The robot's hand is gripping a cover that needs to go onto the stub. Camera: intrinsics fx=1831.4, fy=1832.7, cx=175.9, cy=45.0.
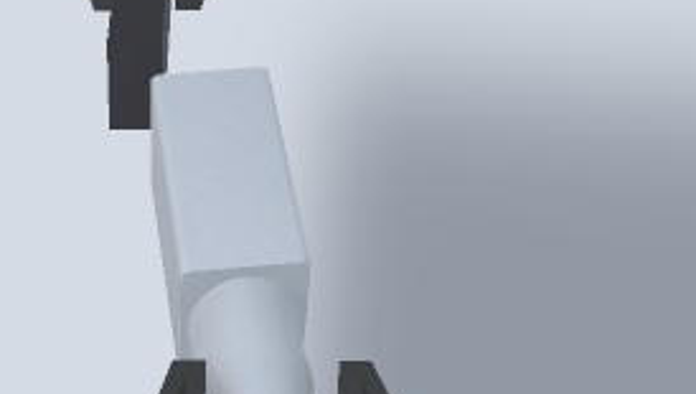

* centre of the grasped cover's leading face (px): (207, 126)
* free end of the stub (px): (135, 87)
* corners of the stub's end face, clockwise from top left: (106, 42), (162, 43), (163, 130), (109, 129)
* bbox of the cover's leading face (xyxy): [150, 64, 268, 185]
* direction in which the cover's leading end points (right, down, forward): [-0.12, -0.69, 0.72]
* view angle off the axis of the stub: 32°
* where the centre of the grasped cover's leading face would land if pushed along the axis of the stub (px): (208, 109)
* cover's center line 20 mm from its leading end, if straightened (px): (204, 249)
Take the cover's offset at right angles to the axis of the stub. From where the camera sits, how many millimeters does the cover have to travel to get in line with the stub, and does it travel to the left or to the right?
7.4 mm, to the left
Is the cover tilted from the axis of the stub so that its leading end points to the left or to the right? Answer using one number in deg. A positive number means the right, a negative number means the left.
-9
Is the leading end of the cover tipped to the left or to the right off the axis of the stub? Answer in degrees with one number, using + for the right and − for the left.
-9
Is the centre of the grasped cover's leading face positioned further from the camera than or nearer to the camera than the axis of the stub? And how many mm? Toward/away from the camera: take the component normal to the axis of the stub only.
further, 2.1 mm
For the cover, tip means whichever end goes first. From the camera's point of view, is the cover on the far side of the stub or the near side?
The far side
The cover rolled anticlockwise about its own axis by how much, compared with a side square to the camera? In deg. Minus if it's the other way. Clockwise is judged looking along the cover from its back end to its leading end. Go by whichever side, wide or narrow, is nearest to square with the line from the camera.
-8
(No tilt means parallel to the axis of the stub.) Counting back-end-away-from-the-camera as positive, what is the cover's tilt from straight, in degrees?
13 degrees
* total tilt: 16°
